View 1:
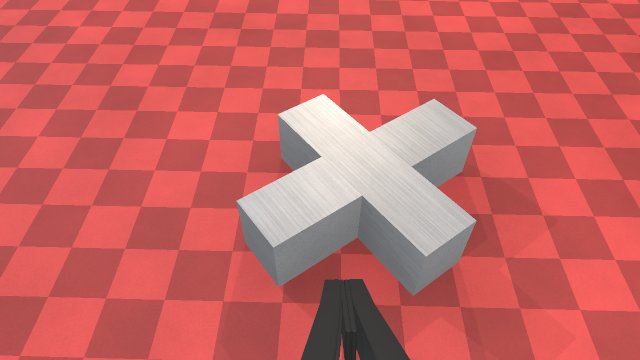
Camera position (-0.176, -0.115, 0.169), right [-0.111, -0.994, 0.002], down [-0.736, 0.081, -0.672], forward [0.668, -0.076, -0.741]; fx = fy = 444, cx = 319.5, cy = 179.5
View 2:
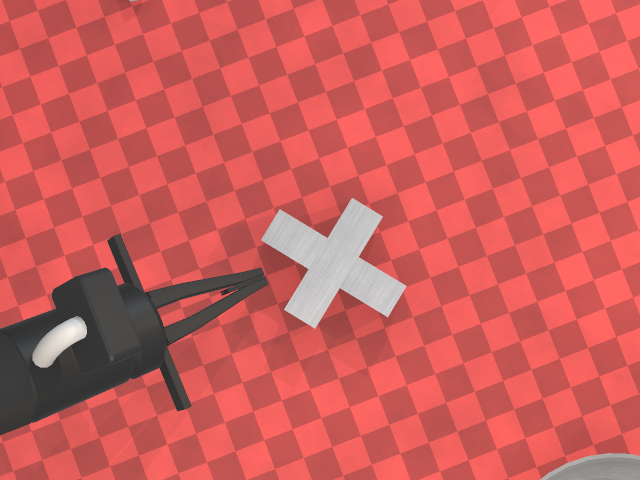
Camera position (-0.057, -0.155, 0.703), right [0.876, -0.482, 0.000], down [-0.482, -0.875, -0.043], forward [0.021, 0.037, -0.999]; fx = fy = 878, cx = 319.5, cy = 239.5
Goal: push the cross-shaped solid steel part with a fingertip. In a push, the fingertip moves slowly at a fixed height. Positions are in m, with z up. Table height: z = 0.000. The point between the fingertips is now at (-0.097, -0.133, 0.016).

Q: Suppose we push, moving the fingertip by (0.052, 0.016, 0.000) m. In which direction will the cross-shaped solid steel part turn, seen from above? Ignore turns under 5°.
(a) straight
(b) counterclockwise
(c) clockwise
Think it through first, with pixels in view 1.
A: The push goes from (343, 294) to (291, 193).
In view 1, it goes mostly up.
The center of mass is at (363, 184).
The push's line passes left of the center of mass.
Pushing up, left of the center of mass, turns it clockwise.
Answer: c

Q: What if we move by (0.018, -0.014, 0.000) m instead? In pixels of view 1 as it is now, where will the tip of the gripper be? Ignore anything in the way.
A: (370, 251)

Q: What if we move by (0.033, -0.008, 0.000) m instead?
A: (351, 223)

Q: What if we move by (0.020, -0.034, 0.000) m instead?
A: (417, 241)
